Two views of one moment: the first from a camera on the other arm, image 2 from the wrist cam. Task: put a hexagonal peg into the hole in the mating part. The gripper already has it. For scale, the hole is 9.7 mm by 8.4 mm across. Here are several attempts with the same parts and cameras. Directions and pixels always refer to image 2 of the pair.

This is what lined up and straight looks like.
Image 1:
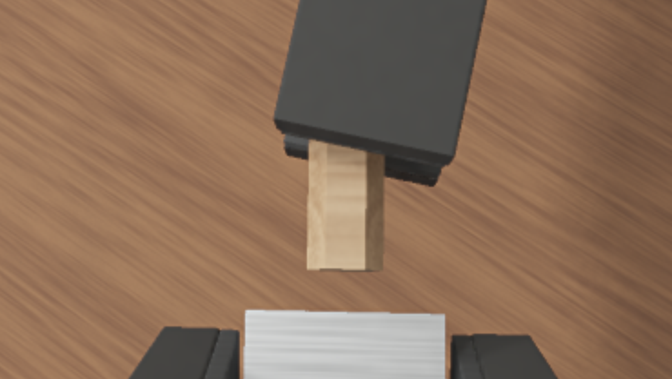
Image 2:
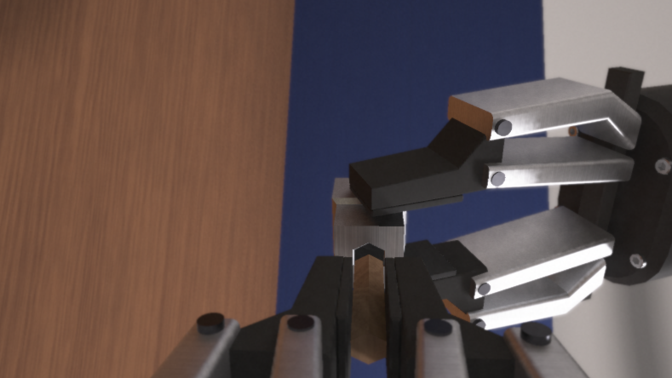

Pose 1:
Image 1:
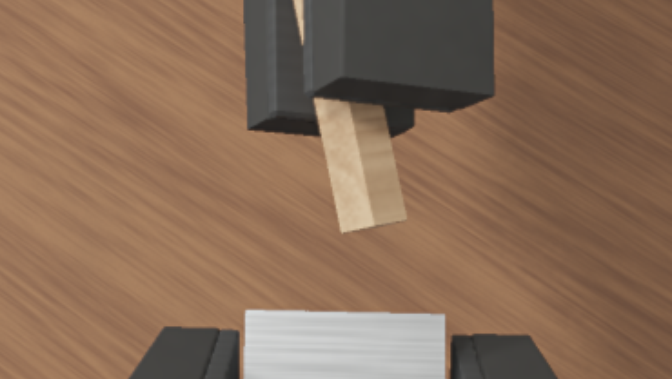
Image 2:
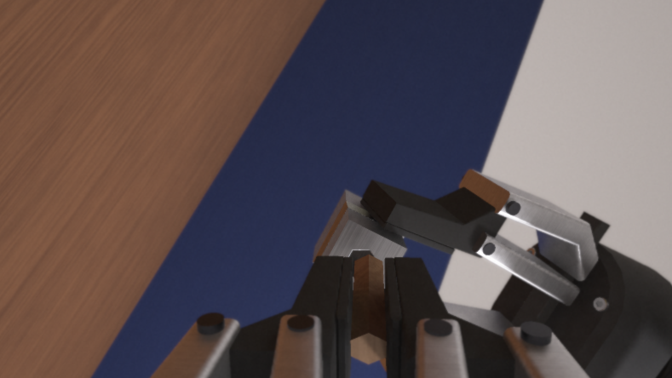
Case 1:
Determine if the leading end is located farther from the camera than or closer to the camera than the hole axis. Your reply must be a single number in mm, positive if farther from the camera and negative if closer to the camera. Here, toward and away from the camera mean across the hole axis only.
-2.6

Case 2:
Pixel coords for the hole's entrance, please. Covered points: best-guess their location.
[361, 263]

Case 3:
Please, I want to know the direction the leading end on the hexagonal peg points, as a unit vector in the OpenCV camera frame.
[0.08, -0.40, 0.91]

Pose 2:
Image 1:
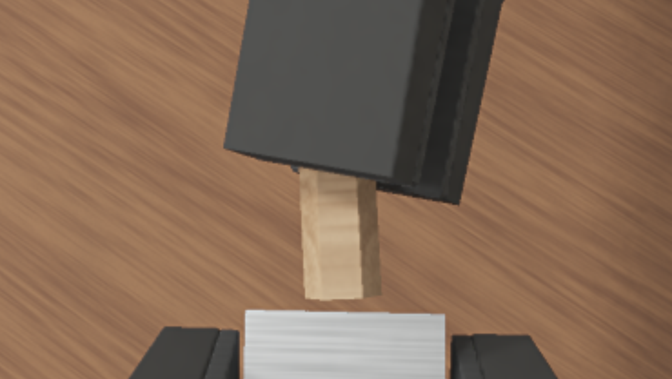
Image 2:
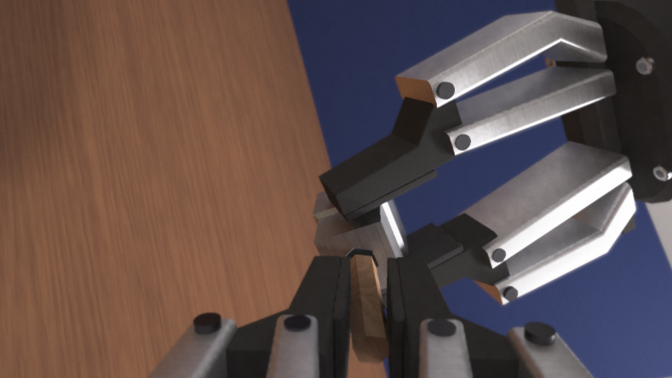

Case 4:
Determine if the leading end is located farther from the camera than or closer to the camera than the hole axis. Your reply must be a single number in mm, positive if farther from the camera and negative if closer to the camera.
0.1

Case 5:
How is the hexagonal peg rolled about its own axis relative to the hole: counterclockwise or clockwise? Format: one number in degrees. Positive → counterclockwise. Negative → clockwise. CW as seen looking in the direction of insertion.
-1

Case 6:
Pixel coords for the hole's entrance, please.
[360, 262]

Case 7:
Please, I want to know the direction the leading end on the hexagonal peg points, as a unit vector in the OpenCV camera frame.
[-0.03, -0.42, 0.91]

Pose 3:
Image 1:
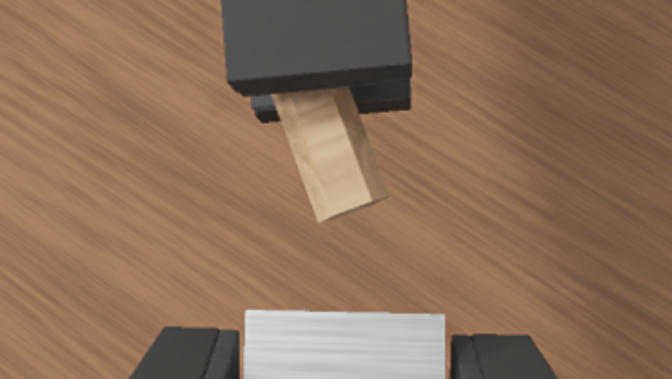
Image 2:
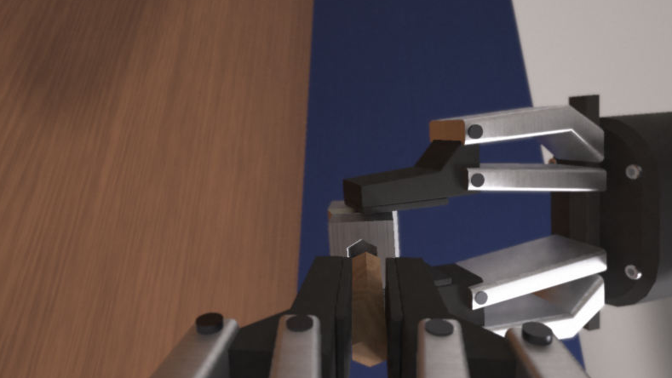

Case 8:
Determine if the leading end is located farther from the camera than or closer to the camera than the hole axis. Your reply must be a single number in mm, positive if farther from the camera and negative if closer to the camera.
-1.2

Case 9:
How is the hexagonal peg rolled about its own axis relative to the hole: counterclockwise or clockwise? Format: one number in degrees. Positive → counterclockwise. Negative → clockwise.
-3

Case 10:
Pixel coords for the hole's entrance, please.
[362, 255]

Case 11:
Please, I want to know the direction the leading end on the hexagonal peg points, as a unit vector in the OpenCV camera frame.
[0.04, -0.47, 0.88]

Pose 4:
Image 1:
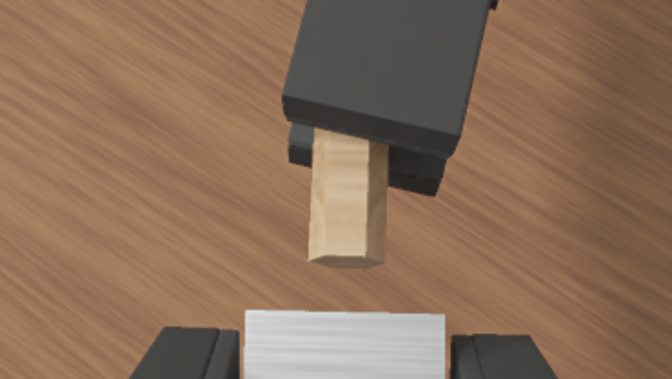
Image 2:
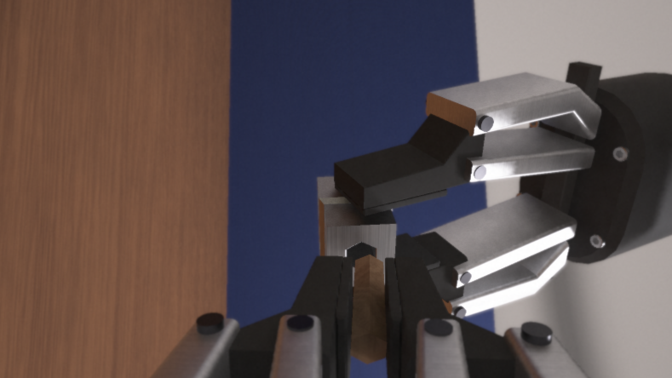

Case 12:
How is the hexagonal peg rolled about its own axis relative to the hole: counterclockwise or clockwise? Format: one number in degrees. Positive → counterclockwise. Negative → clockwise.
-3

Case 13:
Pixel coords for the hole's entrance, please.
[361, 256]

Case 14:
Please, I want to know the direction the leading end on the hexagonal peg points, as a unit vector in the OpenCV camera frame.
[0.08, -0.40, 0.91]

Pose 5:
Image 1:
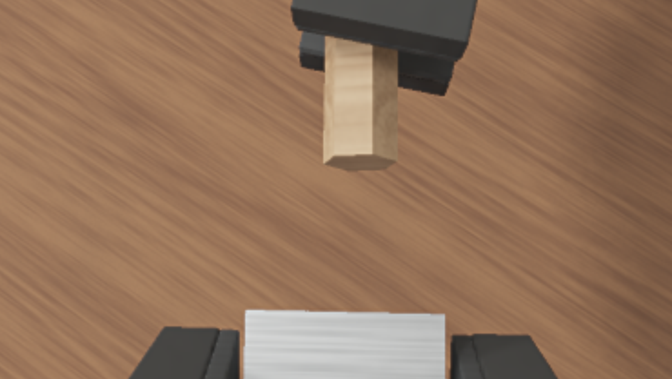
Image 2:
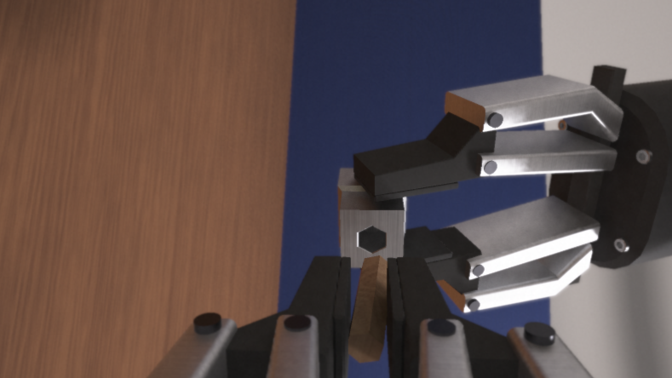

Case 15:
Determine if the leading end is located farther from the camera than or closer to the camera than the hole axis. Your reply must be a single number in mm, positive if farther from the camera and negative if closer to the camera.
-1.5

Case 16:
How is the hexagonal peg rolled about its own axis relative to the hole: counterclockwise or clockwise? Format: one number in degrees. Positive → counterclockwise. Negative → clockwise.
-13

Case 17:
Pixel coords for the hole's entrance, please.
[371, 240]

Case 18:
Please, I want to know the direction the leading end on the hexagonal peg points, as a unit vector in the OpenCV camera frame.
[0.17, -0.40, 0.90]
